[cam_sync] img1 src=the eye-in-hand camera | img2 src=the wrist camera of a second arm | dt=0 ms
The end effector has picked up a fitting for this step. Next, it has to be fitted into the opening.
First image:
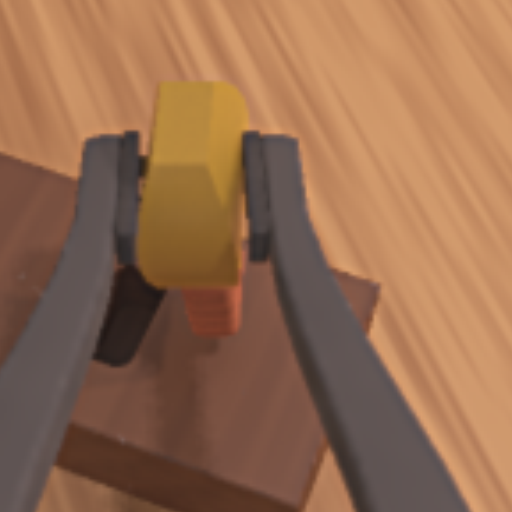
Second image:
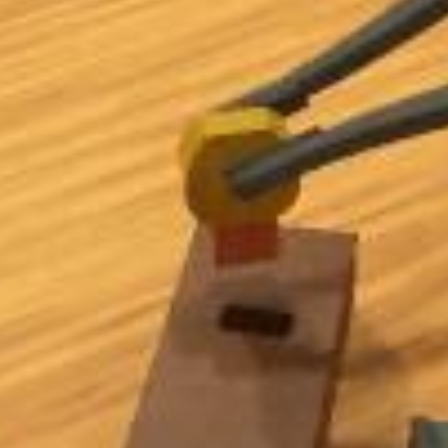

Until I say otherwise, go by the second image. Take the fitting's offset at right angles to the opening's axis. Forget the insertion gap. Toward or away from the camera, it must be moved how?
Toward the camera
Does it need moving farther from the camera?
No.
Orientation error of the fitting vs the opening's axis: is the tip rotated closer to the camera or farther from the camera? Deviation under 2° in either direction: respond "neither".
farther
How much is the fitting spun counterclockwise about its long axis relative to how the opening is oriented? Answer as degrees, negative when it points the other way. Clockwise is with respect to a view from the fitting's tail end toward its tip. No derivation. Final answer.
19
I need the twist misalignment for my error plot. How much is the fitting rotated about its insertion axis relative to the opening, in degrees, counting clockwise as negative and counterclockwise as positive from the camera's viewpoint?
19°
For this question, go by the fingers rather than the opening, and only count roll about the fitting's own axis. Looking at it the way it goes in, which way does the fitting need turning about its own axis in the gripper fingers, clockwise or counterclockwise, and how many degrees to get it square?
5° counterclockwise
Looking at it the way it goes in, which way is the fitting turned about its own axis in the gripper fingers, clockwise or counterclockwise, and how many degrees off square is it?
5° clockwise
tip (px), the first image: [218, 294]
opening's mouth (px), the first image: [123, 314]
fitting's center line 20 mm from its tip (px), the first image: [201, 211]
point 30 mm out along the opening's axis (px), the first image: [111, 203]
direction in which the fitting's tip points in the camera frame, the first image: [0.06, 0.60, 0.80]
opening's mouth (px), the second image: [256, 320]
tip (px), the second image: [245, 253]
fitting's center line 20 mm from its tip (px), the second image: [240, 187]
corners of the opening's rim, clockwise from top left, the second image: [222, 303], [296, 312], [290, 338], [215, 329]
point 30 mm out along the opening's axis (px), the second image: [254, 210]
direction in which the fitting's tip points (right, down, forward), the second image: [0.01, 0.54, 0.84]
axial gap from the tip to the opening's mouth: 7.6 mm
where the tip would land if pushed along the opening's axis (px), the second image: [246, 279]
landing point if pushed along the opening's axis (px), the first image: [217, 318]
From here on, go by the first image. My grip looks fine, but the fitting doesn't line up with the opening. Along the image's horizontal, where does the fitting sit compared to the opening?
To the right of it.
